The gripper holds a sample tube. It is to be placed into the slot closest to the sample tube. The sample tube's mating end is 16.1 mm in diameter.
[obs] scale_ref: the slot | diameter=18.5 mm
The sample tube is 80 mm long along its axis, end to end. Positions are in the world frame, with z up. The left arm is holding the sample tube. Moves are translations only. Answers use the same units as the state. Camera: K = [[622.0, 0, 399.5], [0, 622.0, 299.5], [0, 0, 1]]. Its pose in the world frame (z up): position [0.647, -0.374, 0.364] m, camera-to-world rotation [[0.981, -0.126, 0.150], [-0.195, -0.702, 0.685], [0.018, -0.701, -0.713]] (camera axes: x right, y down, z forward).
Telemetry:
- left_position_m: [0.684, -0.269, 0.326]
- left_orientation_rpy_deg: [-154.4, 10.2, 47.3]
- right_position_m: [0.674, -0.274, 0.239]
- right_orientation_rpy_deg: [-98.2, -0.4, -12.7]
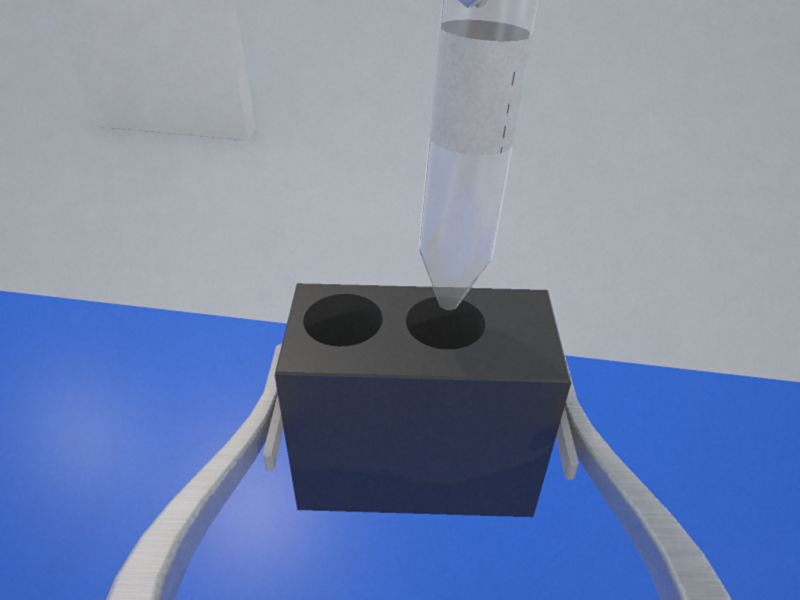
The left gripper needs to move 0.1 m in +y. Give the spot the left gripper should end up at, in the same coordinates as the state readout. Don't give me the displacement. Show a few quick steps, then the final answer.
Now at [0.684, -0.269, 0.326]
Move by [0.000, 0.100, 0.000]
x: 0.684 + 0.000 = 0.684
y: -0.269 + 0.100 = -0.169
z: 0.326 + 0.000 = 0.326
=> [0.684, -0.169, 0.326]
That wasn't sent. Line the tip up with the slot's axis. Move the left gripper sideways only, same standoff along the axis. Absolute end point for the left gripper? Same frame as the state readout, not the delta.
[0.683, -0.270, 0.326]
